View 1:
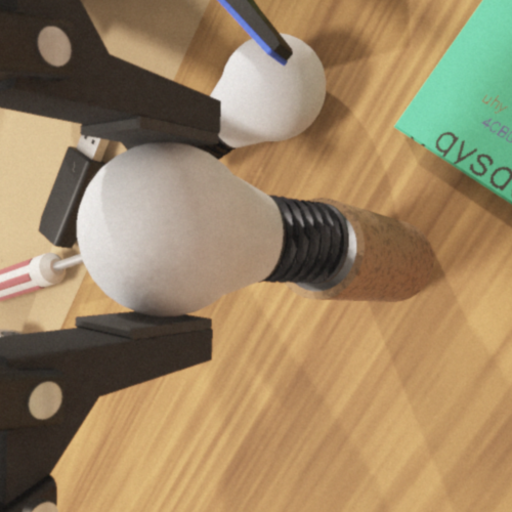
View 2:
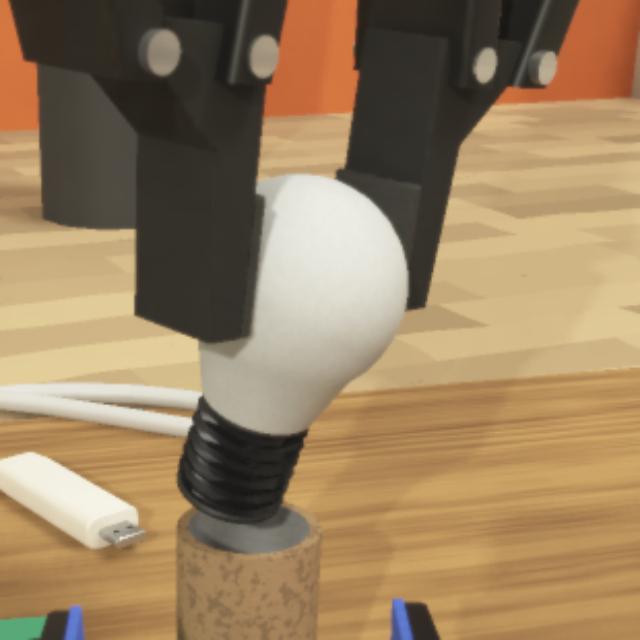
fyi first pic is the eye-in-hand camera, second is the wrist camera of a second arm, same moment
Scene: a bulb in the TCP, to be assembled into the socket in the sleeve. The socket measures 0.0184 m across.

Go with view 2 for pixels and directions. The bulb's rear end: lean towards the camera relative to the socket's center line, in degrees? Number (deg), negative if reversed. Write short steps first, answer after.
If it were straight, the bulb would be seen about 66° from end-on
It's seen about 55° from end-on
Its rear end leans 66 - 55 = 11° closer to the camera, so its leading end points farther from the camera
So: +11

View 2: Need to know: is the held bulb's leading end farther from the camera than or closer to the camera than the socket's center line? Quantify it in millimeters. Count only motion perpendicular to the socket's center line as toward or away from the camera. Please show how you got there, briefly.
View 2: leading end at [227, 491], socket at [249, 526]
View 1: leading end at [322, 243], socket at [316, 248]
Let g be the gap along the axis, d the offset away from view 2's camera, and s the offset to the right in view 2
s ≈ -3.3 mm
In view 2 it looks 5.3 mm out along the axis: 0.9 g + 0.43 d = 5.3
In view 1 it looks -0.9 mm out along the axis: 0.5 g - 0.67 d + 0.55 s = -0.9
Solving: g = 4.8 mm, d = 2.2 mm
So: farther, 2.2 mm

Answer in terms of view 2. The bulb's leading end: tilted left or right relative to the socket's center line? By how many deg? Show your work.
Leading end at [227, 491]
50 mm back along its center line: [329, 190]
If it were straight, that would be at [233, 155]
The difference has a component of 94.9 px right
At about 7.54 px/mm, that's 94.9 / 7.54 = 12.6 mm
Its rear end leans asin(12.6 / 50) = 15° that way, so its leading end points left
So: left, 15°

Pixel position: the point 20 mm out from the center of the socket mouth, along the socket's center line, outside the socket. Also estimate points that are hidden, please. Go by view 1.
[264, 239]

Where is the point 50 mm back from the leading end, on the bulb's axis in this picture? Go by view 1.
[86, 222]

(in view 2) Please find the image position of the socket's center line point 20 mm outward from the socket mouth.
[252, 402]

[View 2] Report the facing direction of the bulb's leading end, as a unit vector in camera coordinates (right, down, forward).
[-0.25, 0.79, 0.56]

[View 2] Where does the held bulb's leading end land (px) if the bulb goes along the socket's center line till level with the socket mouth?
[227, 520]

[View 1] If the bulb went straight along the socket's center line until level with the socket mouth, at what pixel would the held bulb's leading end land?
[333, 245]

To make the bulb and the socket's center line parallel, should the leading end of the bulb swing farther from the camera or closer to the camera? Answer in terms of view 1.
farther

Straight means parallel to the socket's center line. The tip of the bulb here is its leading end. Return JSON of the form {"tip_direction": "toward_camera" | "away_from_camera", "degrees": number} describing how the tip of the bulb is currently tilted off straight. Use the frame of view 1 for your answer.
{"tip_direction": "toward_camera", "degrees": 18}
